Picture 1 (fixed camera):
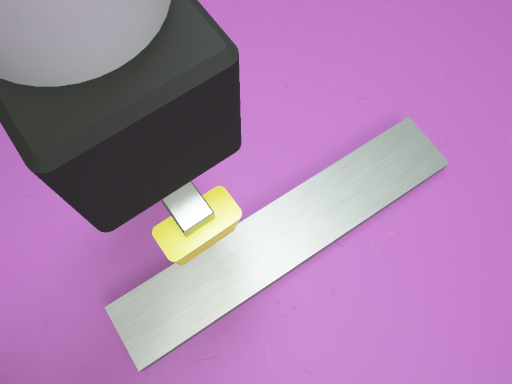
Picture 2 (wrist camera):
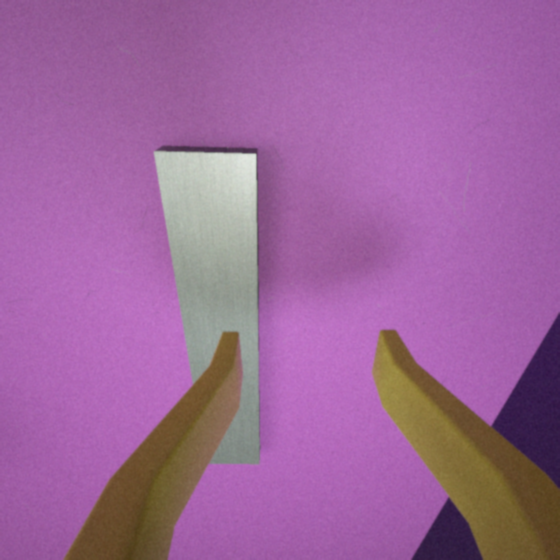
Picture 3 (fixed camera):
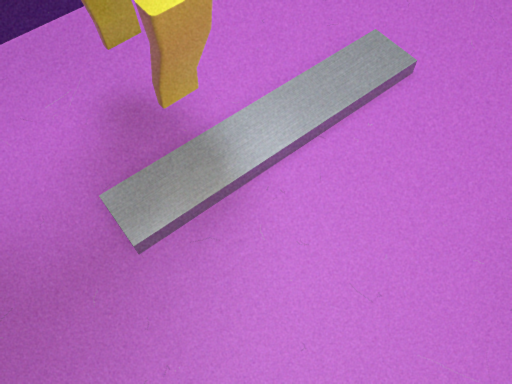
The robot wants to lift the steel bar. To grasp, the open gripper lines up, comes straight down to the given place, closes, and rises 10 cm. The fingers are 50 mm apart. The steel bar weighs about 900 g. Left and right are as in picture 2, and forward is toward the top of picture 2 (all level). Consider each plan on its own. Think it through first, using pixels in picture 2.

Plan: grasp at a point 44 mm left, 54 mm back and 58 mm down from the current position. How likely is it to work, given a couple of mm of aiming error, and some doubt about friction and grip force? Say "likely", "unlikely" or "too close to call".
Open fingertips: (182, 350) and (265, 349)
Their height above the table: 5 mm
Way in: clear.
The fingers overlap it by 7 mm from their tips.
Width at the pads: 41 mm
Once gripped, the pads press on it head-on.
Weight: about 900 g
Center of mass: (224, 349), 2 mm horizontally from the middle of where it's gripped
The pads can hold that.
Answer: likely

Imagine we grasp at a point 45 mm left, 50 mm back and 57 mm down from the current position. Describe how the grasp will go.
Open fingertips: (180, 346) and (263, 345)
Their height above the table: 5 mm
Way in: clear.
The fingers overlap it by 7 mm from their tips.
Width at the pads: 41 mm
Once gripped, the pads press on it head-on.
Weight: about 900 g
Center of mass: (224, 349), 2 mm horizontally from the middle of where it's gripped
The pads can hold that.
Answer: It's held firmly, and lifts cleanly.
